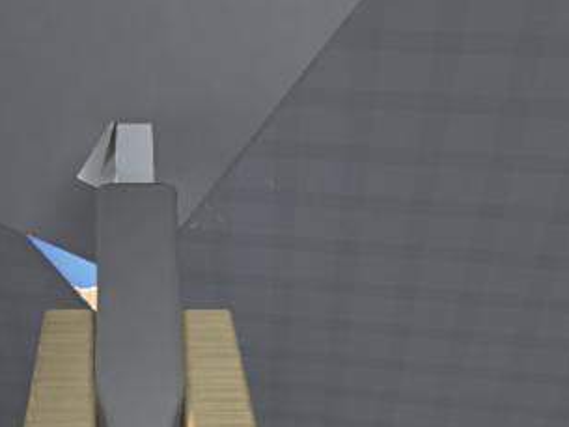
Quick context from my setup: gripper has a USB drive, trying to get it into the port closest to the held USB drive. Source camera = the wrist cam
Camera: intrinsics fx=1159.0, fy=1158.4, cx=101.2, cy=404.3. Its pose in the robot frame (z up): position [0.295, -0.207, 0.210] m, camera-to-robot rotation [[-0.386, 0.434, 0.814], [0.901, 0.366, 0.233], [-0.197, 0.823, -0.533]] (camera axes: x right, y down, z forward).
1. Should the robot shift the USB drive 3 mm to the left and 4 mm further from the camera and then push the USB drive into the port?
Not yet. Swing the USB drive's rear end 11.7° to the left, pivoting on its tip. Twist it 22.9° clockwise, as seen from its rear end. Then make that move, and slide it straight in.

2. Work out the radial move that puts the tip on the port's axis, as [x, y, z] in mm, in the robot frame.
[4.8, -1.7, 0.0]

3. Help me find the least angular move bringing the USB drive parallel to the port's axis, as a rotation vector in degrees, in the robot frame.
[12, 2, 0]

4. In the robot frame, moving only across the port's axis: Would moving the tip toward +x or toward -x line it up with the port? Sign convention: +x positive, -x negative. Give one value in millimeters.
5

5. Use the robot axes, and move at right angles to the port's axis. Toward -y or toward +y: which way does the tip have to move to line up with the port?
-y
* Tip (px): [133, 154]
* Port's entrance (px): [110, 158]
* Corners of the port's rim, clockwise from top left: [112, 120], [147, 137], [109, 193], [76, 177]
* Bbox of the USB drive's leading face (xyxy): [115, 122, 152, 185]
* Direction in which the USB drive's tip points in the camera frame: [0.00, -0.87, 0.50]
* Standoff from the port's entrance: 2 mm
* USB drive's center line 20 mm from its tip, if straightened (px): [103, 270]
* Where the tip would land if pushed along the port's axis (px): [136, 141]
